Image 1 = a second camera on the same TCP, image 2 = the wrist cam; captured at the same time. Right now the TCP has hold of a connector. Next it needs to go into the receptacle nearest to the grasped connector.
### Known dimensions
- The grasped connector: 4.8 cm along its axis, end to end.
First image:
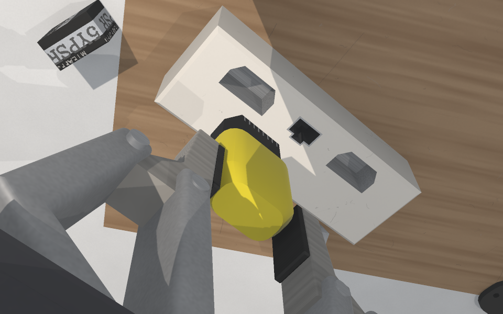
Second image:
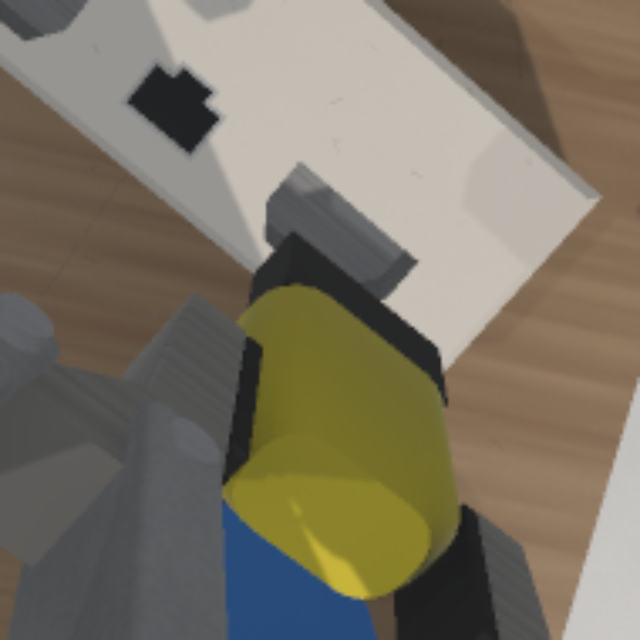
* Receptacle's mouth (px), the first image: (250, 89)
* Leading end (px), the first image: (248, 142)
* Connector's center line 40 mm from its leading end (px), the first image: (247, 197)
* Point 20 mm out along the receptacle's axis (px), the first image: (249, 110)
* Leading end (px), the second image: (333, 325)
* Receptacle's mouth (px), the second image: (332, 243)
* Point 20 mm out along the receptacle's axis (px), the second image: (334, 268)
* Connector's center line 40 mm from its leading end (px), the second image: (332, 477)
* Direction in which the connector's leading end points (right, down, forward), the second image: [0.00, -0.40, 0.92]
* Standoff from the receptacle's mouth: 47.4 mm
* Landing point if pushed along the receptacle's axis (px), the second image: (330, 253)
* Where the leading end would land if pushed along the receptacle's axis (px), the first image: (251, 85)
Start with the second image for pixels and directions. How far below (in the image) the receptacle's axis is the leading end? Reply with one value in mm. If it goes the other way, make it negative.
+1.6
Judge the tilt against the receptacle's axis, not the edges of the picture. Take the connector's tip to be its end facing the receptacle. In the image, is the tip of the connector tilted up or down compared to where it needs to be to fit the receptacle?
up
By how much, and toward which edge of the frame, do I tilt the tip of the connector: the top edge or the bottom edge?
8° toward the bottom edge
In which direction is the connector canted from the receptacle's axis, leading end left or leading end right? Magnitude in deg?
Right, 1°
